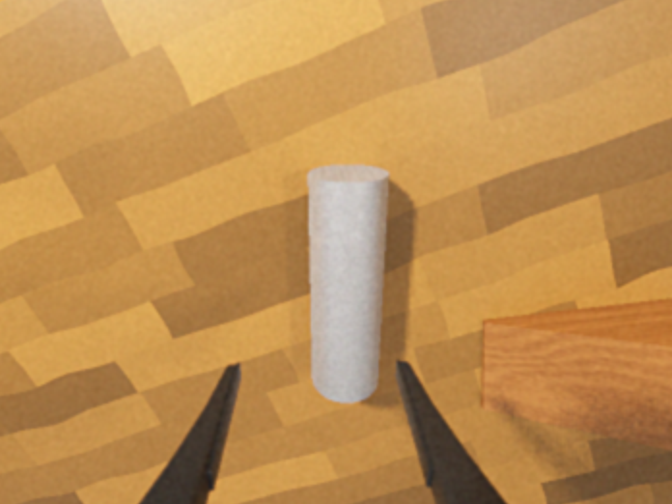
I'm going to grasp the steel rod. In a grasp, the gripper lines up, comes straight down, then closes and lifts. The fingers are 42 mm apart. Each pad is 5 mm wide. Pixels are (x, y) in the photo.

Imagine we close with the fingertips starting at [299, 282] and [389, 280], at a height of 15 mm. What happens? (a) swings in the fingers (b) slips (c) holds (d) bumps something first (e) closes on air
c
